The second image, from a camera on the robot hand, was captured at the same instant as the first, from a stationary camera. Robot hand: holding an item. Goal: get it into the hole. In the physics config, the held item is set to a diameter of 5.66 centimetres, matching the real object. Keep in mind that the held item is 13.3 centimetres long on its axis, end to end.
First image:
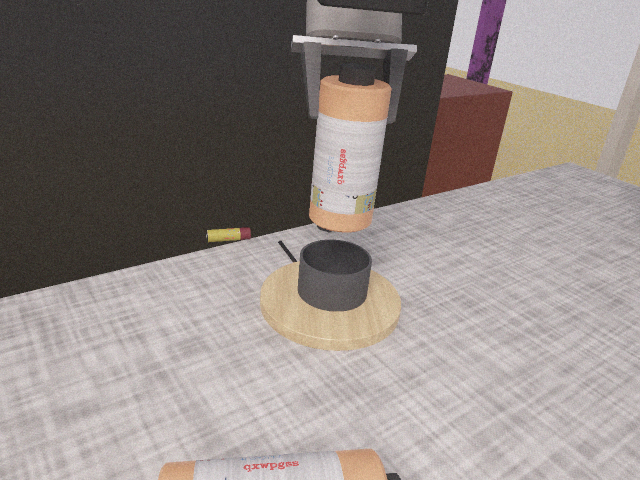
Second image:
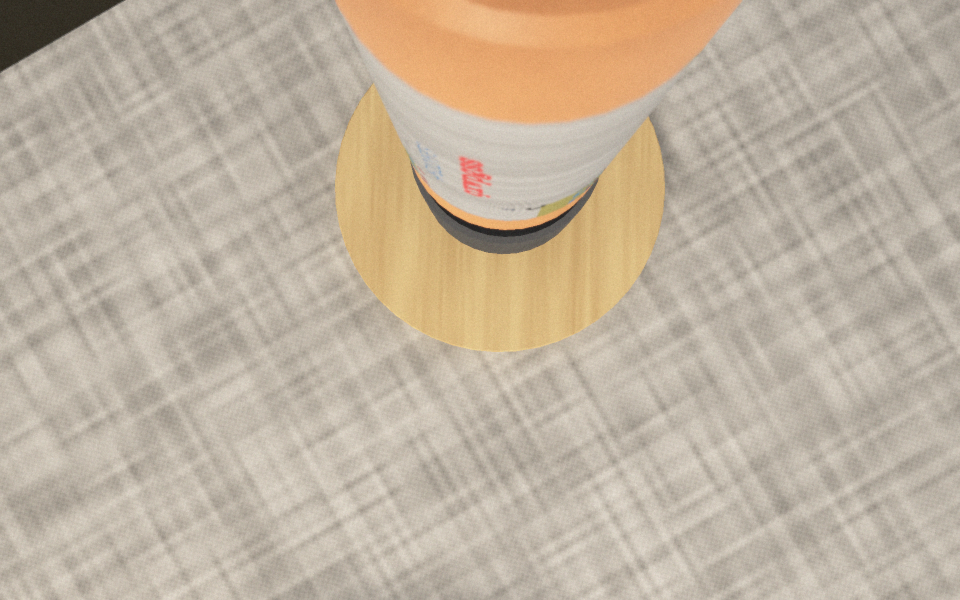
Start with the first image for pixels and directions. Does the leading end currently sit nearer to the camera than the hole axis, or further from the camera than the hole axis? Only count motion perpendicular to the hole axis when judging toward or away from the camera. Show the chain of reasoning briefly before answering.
The first image: leading end at [340, 219], hole at [336, 256]
The second image: leading end at [506, 131], hole at [506, 146]
Let g be the gap along the axis, d the offset away from the first image's camera, and s the offset to the right in the first image
s ≈ 0.1 mm
In the first image it looks 34.0 mm out along the axis: 0.87 g + 0.5 d = 34.0
In the second image it looks 4.2 mm out along the axis: 0.26 g + 0.96 d - 0.06 s = 4.2
Solving: g = 43.3 mm, d = -7.3 mm
=> Nearer

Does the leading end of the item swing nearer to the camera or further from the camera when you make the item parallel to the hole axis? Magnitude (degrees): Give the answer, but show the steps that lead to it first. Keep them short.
If it were straight, the item would be seen about 64° from end-on
It's seen about 65° from end-on
Its tail end leans 65 - 64 = 1° further from the camera, so its leading end points nearer to the camera
=> Further, 1 degree

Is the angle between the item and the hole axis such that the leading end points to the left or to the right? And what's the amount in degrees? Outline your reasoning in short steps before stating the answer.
Leading end at [340, 219]
50 mm back along its center line: [346, 166]
If it were straight, that would be at [345, 166]
The difference has a component of 0.4 px to the right
At about 1.17 px/mm, that's 0.4 / 1.17 = 0.3 mm
Its tail end leans asin(0.3 / 50) = 0° that way
=> 0 degrees
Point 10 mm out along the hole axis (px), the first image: [337, 247]
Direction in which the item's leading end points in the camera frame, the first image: [-0.09, 0.88, 0.46]
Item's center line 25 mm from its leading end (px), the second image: [510, 100]
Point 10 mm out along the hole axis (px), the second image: [507, 138]
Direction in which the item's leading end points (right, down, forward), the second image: [0.01, 0.03, 1.00]
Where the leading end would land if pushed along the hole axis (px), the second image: [503, 167]
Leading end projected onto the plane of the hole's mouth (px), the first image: [335, 260]

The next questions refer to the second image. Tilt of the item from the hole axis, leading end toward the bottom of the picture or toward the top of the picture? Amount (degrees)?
0 degrees

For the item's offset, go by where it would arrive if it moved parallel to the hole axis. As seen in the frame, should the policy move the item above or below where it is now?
Above

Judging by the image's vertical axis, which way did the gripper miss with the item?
Down
